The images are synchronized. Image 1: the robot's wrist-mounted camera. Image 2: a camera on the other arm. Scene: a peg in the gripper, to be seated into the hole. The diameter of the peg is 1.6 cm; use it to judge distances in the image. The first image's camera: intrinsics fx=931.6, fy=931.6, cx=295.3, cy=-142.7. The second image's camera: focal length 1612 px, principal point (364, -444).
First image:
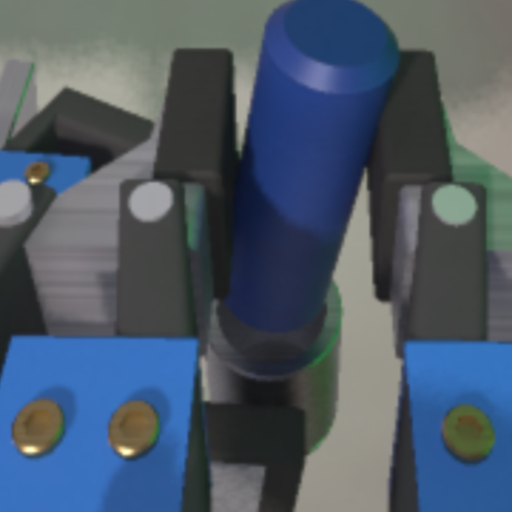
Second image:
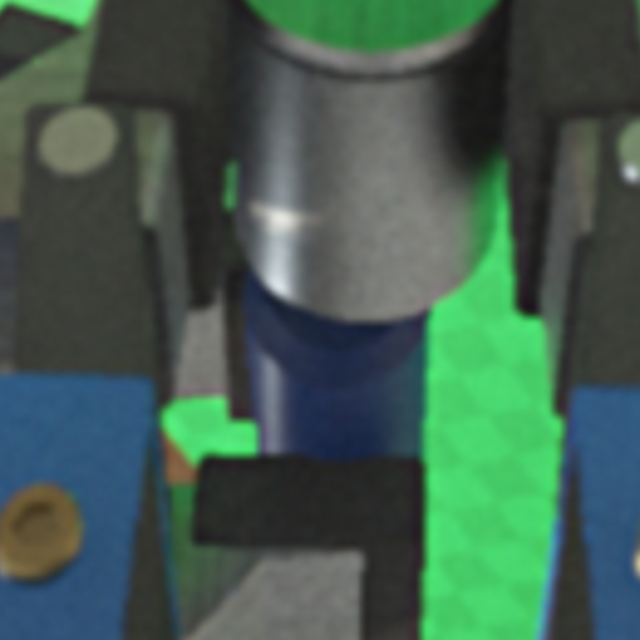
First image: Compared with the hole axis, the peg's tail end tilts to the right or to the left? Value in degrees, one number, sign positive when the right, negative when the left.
9
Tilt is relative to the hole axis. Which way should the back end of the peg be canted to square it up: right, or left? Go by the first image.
It should be canted left.
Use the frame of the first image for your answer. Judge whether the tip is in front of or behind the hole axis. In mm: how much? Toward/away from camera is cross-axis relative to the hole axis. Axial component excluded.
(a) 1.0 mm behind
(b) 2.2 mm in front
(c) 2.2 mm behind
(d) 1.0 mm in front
b
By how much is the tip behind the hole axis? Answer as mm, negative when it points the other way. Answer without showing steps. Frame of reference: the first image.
-2.2
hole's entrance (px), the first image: (271, 307)
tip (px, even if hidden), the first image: (271, 286)
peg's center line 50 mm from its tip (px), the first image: (333, 35)
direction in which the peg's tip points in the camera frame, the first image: [-0.16, 0.83, 0.54]
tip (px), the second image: (338, 280)
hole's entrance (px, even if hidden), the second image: (366, 207)
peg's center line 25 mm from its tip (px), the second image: (341, 422)
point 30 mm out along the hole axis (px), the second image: (362, 439)
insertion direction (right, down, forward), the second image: [0.01, -0.88, -0.47]
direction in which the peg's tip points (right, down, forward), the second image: [0.00, -0.80, -0.60]
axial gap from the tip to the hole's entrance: 9.0 mm
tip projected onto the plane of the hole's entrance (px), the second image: (338, 205)
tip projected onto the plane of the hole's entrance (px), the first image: (271, 321)
